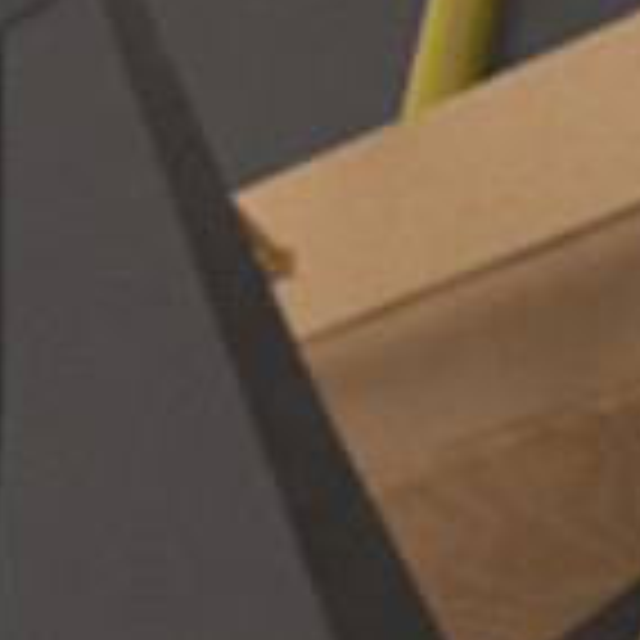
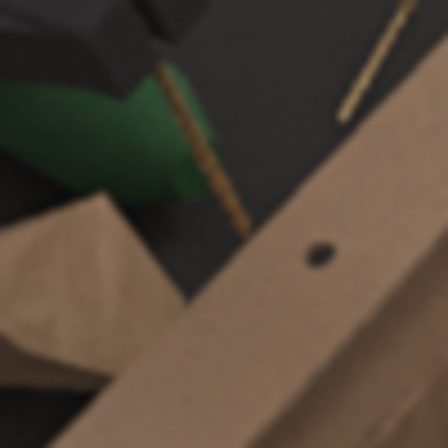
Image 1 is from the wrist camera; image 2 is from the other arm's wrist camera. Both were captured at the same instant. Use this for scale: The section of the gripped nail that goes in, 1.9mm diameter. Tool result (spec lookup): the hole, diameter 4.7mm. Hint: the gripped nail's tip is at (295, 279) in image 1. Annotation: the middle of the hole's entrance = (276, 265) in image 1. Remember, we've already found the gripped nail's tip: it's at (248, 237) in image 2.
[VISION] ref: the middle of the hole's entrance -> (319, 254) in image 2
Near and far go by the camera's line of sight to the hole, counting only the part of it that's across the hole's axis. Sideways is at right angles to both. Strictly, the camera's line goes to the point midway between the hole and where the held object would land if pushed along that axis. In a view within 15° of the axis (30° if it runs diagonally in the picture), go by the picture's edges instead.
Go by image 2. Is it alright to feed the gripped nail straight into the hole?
No. Move the gripped nail 7.7 mm to the right and 4.8 mm toward the viewer. Then push it straight in.

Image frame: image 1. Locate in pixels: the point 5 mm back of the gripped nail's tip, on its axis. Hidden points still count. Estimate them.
(267, 249)

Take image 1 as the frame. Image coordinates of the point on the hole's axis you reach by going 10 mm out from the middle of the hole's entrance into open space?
(221, 205)

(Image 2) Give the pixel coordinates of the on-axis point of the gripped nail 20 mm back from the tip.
(199, 145)

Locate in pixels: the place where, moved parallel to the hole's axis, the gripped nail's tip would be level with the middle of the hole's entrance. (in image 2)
(258, 256)

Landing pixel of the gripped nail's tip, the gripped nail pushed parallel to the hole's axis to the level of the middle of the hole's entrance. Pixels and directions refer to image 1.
(320, 305)
